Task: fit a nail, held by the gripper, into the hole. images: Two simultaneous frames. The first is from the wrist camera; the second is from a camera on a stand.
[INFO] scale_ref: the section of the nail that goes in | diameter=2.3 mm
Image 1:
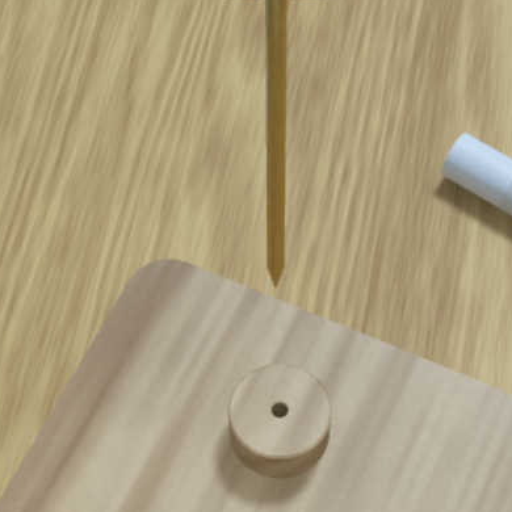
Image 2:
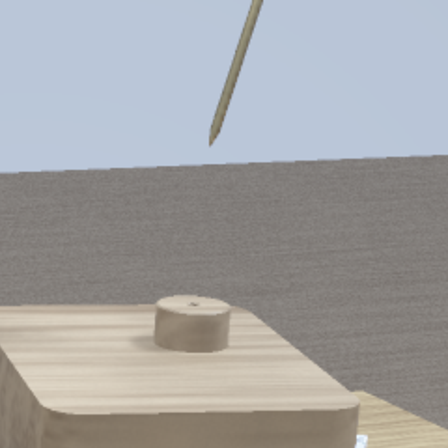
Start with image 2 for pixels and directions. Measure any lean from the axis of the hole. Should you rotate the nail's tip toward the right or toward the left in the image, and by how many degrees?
Toward the right, 14°
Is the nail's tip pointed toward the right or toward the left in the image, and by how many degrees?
Toward the left, 14°
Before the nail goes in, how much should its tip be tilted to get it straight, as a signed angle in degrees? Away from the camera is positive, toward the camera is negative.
+13°
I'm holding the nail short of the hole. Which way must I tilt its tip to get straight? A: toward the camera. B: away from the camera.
B
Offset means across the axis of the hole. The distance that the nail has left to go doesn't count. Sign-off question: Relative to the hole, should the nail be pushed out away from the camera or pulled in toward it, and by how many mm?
In toward the camera, 2.0 mm
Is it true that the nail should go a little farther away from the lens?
No
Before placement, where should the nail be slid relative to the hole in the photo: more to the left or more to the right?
It should be slid more to the left.
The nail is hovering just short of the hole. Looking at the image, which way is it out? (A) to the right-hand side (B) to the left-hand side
A
